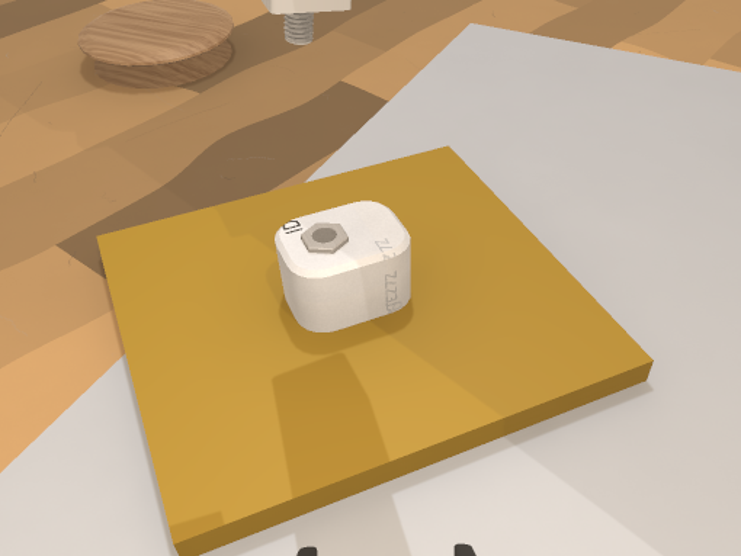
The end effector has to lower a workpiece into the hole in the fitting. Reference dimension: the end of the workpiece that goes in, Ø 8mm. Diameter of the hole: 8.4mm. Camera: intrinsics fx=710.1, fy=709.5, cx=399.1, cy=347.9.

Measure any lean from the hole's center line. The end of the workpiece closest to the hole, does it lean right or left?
It leans left.
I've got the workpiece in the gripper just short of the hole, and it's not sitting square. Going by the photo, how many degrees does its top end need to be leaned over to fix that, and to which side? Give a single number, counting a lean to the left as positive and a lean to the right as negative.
8°
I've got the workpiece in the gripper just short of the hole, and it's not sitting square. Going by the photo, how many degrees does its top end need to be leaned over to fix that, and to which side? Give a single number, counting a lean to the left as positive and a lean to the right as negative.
8°
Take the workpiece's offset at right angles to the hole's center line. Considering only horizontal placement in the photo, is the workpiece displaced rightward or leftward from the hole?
It's displaced leftward.
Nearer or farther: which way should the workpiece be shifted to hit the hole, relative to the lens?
Nearer
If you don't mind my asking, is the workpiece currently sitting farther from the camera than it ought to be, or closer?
farther
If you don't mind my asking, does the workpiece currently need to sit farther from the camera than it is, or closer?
closer
